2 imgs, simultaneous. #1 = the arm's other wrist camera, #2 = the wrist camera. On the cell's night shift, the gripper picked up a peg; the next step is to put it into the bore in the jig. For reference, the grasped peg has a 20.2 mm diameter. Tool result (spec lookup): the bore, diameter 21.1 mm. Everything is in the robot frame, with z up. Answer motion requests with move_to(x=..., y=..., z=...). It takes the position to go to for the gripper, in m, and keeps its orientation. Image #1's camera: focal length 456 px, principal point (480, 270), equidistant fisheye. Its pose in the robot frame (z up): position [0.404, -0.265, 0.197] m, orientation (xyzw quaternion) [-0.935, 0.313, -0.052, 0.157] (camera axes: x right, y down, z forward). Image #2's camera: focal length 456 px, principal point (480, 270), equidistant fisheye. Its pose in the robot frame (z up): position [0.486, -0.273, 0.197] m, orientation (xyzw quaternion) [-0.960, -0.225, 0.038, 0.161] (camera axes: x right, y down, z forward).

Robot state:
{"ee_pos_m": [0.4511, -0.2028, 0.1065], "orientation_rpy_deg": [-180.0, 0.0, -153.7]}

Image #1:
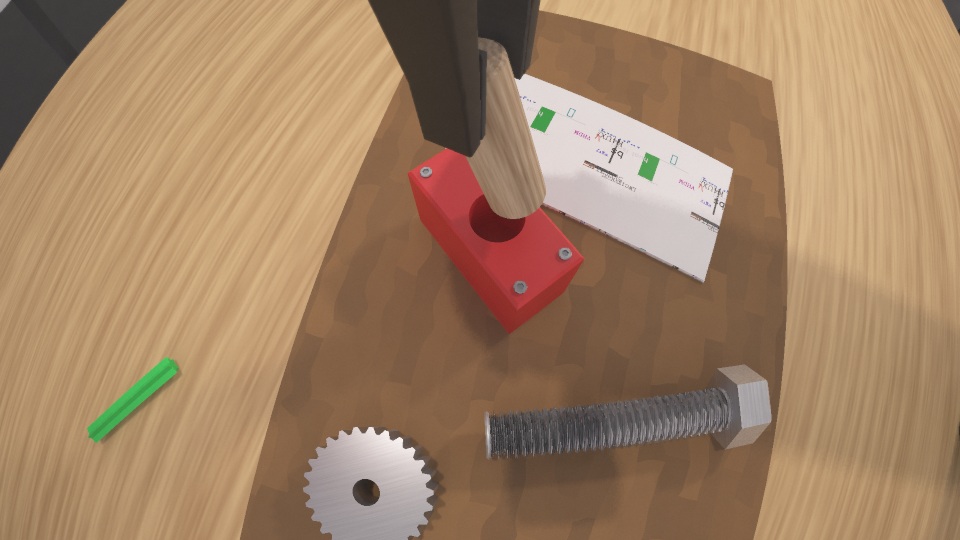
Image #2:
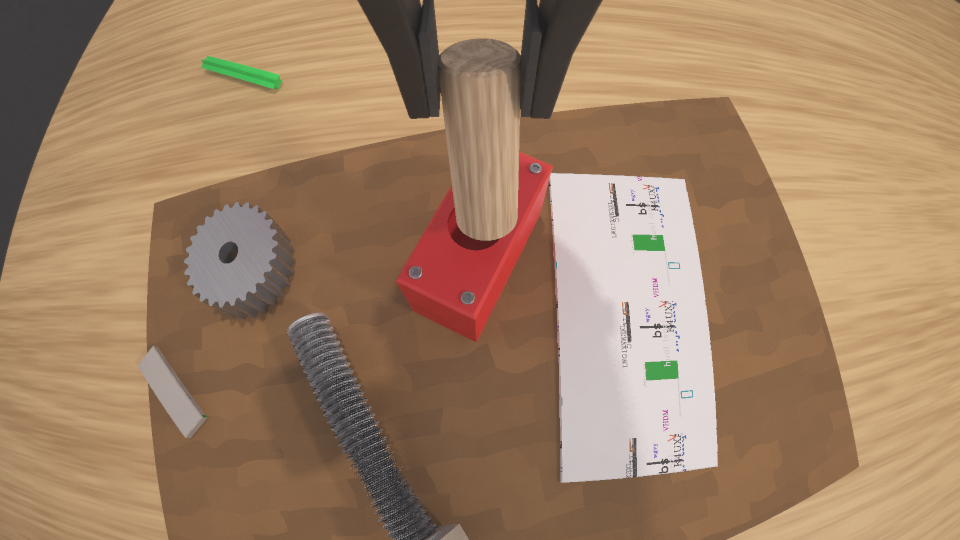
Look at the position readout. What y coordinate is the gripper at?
-0.2028 m
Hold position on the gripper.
move_to(x=0.4511, y=-0.2028, z=0.1065)
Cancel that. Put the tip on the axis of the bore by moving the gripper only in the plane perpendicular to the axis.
move_to(x=0.4455, y=-0.1998, z=0.1065)
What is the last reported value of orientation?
[-180.0, 0.0, -153.7]
